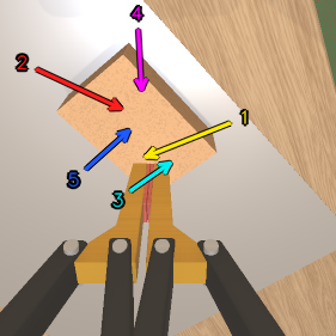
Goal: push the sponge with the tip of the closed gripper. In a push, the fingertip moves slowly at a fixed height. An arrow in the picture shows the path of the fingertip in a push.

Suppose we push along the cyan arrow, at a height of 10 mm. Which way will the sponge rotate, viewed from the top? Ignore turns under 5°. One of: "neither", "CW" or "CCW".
CCW
